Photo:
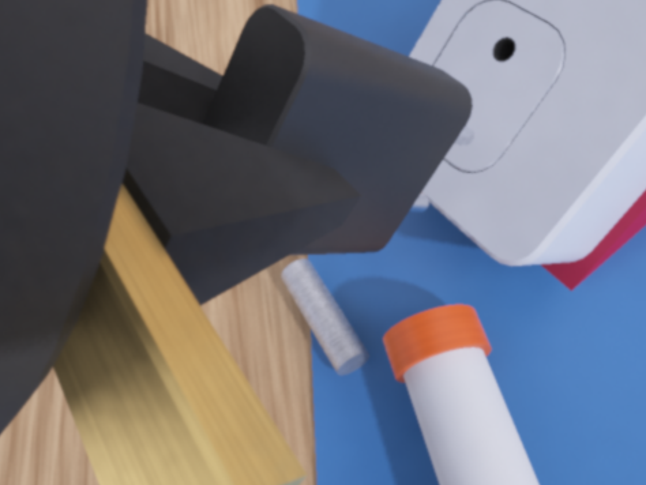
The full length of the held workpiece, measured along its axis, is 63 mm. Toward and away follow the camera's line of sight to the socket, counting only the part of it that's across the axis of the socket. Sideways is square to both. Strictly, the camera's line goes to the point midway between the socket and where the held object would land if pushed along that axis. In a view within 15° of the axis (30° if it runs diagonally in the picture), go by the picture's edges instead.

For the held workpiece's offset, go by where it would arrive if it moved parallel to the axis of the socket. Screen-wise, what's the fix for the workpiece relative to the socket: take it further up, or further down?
Take it further up on the screen.

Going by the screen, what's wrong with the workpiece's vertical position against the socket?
It's low
